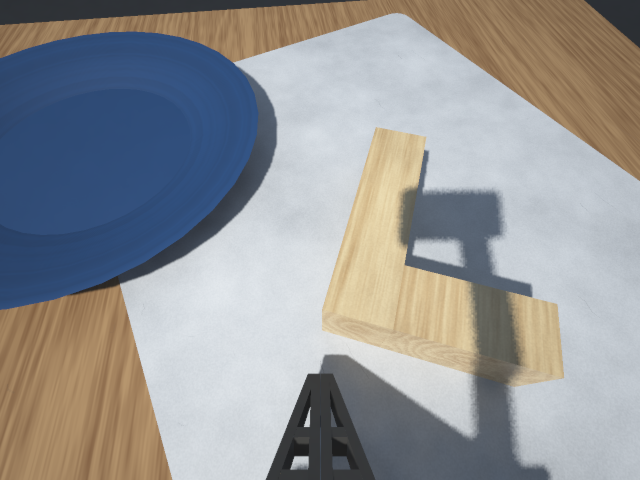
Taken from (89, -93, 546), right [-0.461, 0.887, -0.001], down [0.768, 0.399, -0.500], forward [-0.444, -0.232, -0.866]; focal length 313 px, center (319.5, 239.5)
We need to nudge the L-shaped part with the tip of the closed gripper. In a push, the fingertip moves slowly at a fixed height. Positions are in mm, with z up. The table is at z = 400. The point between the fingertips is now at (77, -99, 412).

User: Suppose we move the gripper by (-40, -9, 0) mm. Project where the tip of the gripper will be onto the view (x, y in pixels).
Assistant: (343, 285)

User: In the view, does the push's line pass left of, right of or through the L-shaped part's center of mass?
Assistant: Left of it

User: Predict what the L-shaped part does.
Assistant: It slides, and turns clockwise by about 15° (seen from above).
